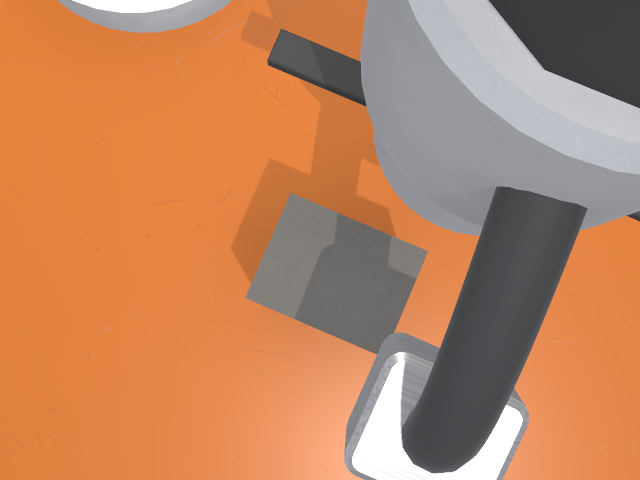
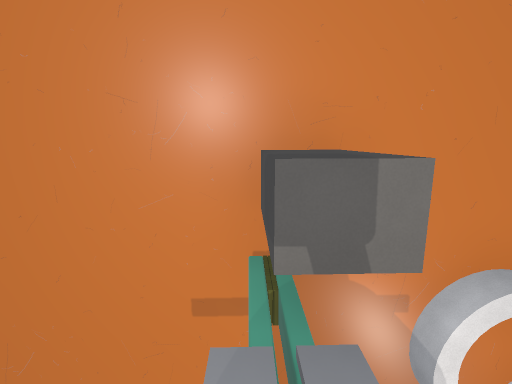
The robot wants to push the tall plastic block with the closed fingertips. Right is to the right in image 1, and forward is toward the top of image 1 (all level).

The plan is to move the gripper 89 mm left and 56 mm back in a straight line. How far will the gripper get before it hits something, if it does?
About 28 mm
